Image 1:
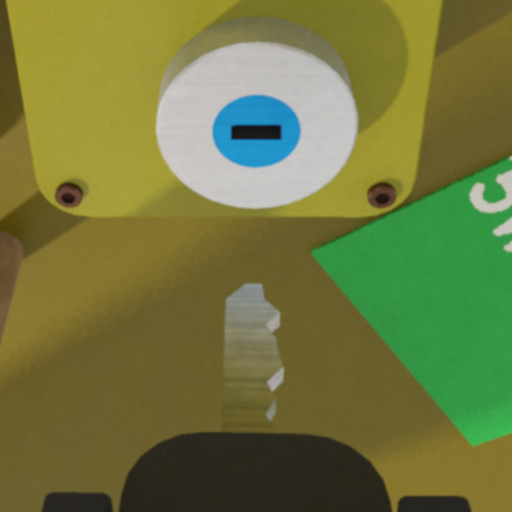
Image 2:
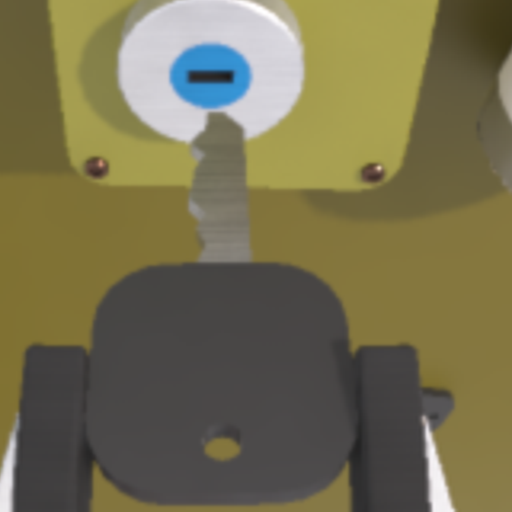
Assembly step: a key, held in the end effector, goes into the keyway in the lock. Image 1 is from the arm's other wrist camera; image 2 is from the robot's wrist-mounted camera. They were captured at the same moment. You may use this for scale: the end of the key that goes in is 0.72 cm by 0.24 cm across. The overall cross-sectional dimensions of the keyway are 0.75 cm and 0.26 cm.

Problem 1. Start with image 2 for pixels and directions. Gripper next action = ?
Swing the key's tail end 4° toward the camera, pivoting on its tip. Move the key 0.8 mm left and 10.2 mm away from the camera. Then slide it straight in.
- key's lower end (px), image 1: (253,290)
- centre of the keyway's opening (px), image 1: (256,132)
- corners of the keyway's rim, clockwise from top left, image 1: (231,125), (281,124), (281,139), (231,139)
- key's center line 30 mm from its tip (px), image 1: (254,481)
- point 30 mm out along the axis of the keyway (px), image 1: (262,272)
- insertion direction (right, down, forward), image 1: [0.05, -0.58, 0.81]
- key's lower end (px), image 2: (215,118)
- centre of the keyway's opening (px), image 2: (210,76)
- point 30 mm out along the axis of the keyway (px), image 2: (208,210)
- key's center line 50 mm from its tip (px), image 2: (223,477)
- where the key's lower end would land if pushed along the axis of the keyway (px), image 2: (216,23)
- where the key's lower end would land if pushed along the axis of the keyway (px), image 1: (250,186)
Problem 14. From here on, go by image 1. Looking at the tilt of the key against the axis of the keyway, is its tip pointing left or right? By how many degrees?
right, 1°
